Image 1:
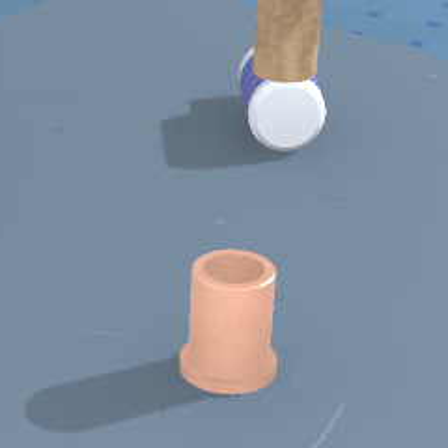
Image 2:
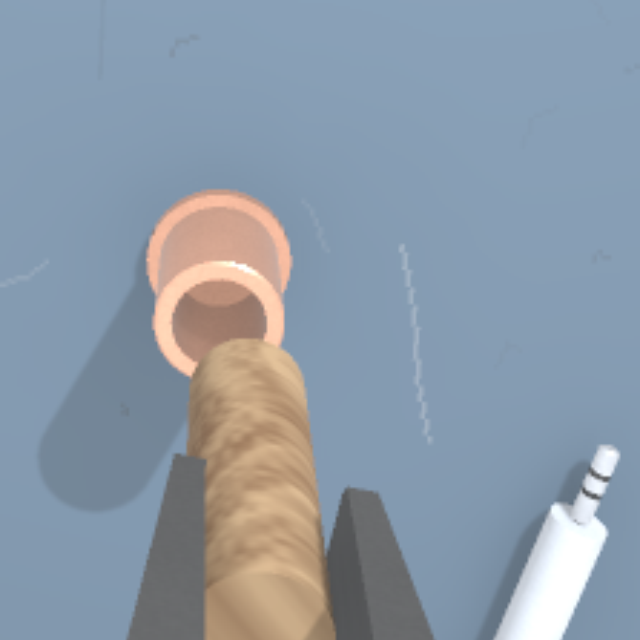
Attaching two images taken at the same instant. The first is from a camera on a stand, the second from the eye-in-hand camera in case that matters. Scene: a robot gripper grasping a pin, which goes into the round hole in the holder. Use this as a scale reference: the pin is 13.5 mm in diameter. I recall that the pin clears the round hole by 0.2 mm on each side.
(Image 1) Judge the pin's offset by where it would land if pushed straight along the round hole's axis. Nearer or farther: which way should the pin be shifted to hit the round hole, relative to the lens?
Nearer
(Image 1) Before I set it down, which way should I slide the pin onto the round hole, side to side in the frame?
Left
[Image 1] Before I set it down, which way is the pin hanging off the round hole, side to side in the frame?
Right
